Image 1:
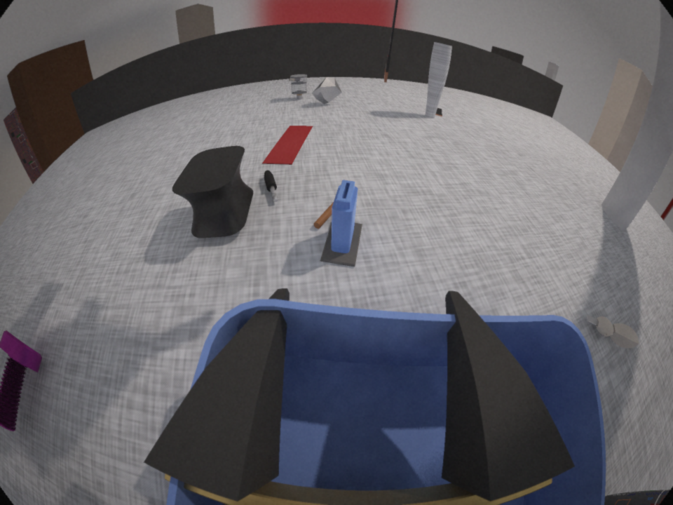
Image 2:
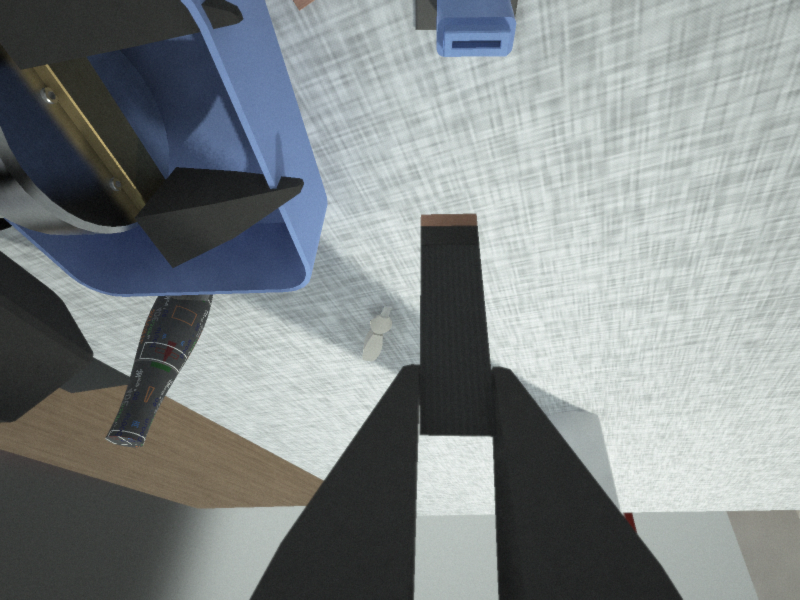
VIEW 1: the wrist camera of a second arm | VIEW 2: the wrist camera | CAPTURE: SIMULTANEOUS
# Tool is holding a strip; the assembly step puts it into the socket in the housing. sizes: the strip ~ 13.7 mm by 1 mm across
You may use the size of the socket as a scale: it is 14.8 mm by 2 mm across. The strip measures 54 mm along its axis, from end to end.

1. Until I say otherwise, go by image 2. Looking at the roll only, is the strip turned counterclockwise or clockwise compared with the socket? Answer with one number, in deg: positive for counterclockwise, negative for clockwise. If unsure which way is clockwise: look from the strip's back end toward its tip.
1

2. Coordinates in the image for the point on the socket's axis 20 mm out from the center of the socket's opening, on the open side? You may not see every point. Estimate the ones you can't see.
(480, 76)

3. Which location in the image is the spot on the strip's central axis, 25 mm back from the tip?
(452, 298)

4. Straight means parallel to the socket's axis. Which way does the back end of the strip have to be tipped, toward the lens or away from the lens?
Toward the lens

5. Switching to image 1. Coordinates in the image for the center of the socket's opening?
(346, 190)

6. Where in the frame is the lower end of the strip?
(385, 79)

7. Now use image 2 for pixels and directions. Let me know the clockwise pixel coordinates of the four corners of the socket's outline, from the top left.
(452, 41), (501, 40), (500, 47), (451, 48)

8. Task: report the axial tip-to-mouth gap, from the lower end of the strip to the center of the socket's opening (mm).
62.0

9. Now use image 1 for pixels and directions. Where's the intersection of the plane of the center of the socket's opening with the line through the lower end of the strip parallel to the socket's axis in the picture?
(369, 203)

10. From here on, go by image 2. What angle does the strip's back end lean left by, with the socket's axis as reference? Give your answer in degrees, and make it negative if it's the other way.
-1

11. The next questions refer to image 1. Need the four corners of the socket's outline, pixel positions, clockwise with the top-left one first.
(346, 182), (349, 182), (345, 198), (341, 197)

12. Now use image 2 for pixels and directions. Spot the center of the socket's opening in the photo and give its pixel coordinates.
(476, 44)

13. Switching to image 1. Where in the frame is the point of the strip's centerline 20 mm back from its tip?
(392, 31)

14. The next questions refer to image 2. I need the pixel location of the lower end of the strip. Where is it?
(448, 215)

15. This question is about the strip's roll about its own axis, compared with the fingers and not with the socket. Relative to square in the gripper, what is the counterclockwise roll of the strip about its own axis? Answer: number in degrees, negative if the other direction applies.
0

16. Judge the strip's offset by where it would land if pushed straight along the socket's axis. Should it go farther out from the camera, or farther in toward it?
Farther in toward the camera, 12.1 mm.

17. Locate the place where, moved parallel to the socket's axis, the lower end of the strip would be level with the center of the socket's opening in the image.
(445, 88)
